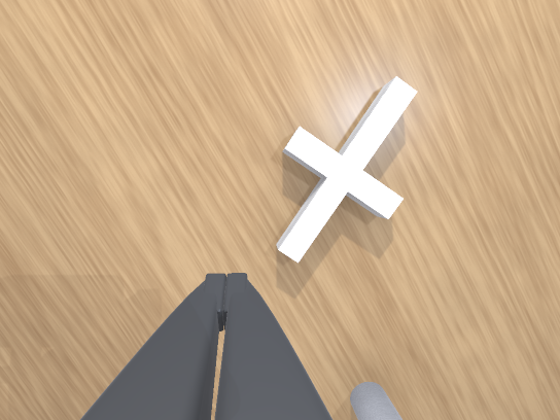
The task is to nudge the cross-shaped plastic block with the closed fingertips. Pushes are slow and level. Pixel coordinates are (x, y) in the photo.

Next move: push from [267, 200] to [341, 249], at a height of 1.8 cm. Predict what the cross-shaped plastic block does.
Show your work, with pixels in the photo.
In the photo, it goes mostly right.
The center of mass is at [340, 174].
The push's line passes below the center of mass.
Pushing right, below the center of mass, turns it counterclockwise.
Answer: It slides, and turns counterclockwise by about 35° (seen from above).
